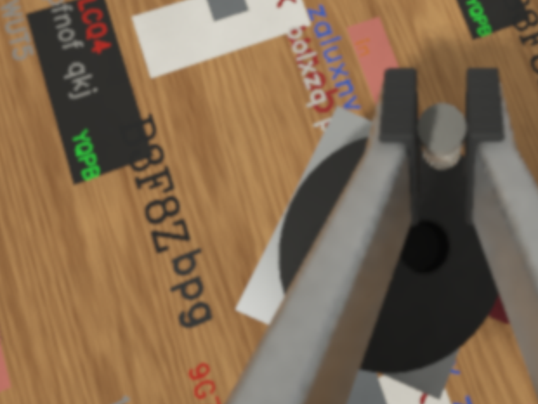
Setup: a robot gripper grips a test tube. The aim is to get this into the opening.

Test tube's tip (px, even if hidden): [441, 150]
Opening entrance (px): [425, 246]
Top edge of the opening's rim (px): [425, 220]
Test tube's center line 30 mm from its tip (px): [441, 132]
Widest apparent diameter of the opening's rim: 52 px
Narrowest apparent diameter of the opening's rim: 49 px
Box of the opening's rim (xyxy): [400, 220, 449, 273]
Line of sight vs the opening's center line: 8°
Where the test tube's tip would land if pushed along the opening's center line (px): [430, 157]
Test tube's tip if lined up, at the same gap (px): [436, 247]
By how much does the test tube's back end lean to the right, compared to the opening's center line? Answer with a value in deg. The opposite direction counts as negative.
-9
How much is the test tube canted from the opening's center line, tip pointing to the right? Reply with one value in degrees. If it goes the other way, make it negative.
9
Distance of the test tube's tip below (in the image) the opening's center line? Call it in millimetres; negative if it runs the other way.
-20.9
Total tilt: 9°
